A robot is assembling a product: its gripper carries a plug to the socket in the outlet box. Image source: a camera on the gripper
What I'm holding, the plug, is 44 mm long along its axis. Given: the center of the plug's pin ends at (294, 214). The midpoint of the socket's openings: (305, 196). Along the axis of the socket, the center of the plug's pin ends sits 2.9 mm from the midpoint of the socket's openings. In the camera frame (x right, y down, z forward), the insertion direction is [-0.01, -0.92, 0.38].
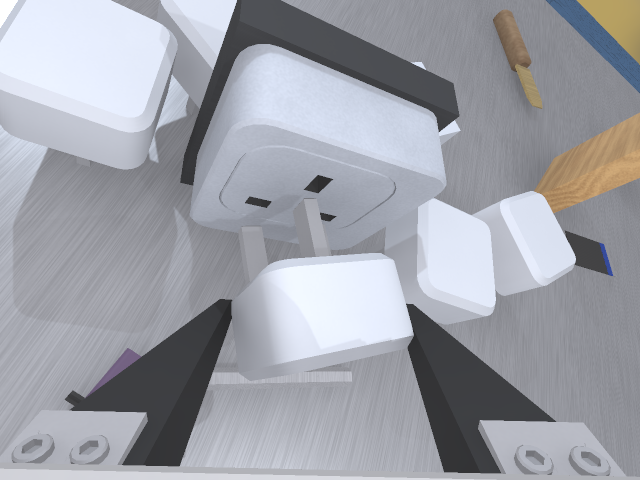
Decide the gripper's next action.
Tilt the plug's back end 11 degrees to the left and 4 degrees toward the viewer, pivoting on its leading end. Roll it 2 degrees clockwise, as seen from its back end. Move the plug 3.4 mm to the right and 5.8 mm toward the viewer. Then guide it straight in.
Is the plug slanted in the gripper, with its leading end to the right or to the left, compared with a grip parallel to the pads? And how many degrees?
13 degrees left
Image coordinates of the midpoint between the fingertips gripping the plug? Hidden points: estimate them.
(316, 308)
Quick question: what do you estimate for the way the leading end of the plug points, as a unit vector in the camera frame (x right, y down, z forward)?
[-0.20, -0.94, 0.29]
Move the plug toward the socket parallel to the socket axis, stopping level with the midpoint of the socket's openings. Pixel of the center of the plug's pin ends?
(294, 205)
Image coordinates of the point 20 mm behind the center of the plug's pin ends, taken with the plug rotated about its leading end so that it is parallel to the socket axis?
(293, 279)
